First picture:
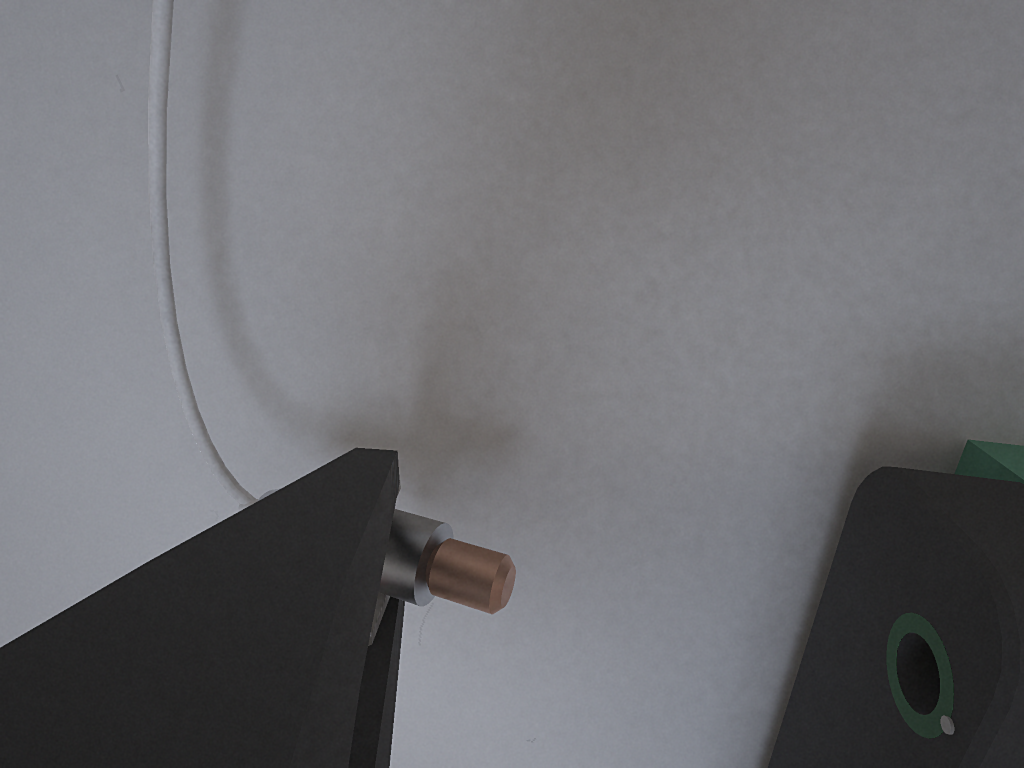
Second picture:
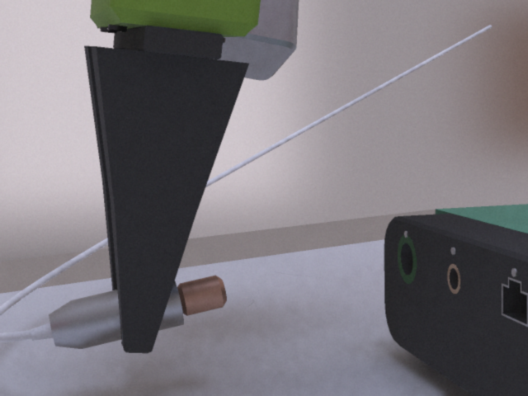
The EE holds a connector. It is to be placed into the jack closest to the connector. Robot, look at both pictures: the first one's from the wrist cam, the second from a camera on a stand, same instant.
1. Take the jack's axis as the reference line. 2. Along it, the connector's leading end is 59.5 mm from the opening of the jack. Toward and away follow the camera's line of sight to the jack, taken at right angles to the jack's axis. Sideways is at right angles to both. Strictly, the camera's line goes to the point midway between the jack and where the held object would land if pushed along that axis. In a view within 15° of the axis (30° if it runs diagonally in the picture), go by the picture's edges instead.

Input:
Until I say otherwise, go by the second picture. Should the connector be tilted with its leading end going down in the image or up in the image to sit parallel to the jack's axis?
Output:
Down
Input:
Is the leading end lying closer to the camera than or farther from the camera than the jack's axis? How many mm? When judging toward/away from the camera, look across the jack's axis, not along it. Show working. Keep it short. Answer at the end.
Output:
The second picture: leading end at (223, 290), jack at (406, 259)
The first picture: leading end at (508, 586), jack at (917, 672)
Let g be the gap along the axis, d the offset away from the second picture's camera, and s the offset downward in the second picture
s ≈ 5.6 mm
In the second picture it looks 54.8 mm out along the axis: 0.93 g + 0.37 d = 54.8
In the first picture it looks -1.9 mm across the axis (down is positive): -0.85 d - 0.53 s = -1.9
Solving: g = 59.4 mm, d = -1.3 mm
Final answer: 1.3 mm closer
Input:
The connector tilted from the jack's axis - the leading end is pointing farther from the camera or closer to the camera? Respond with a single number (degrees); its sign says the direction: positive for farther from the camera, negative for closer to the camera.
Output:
-2
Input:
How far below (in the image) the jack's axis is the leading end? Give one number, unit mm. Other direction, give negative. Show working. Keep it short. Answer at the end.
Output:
Leading end at (223, 290), jack at (406, 259)
Gap along the axis ≈ 59.5 mm
Pushed straight in, it lands at (409, 276)
Its miss has a component of 17.8 px down in the image
Scale that way ≈ 3.18 px/mm
Offset = 17.8 / 3.18 = 5.6 mm
Final answer: 5.6
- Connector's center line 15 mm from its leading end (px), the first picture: (430, 562)
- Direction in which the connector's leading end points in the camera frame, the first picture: [0.94, 0.17, -0.31]
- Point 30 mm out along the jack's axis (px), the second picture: (315, 265)
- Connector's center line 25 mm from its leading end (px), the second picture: (141, 309)
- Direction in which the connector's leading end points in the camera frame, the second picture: [0.96, -0.21, 0.20]
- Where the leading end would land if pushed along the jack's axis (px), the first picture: (894, 654)
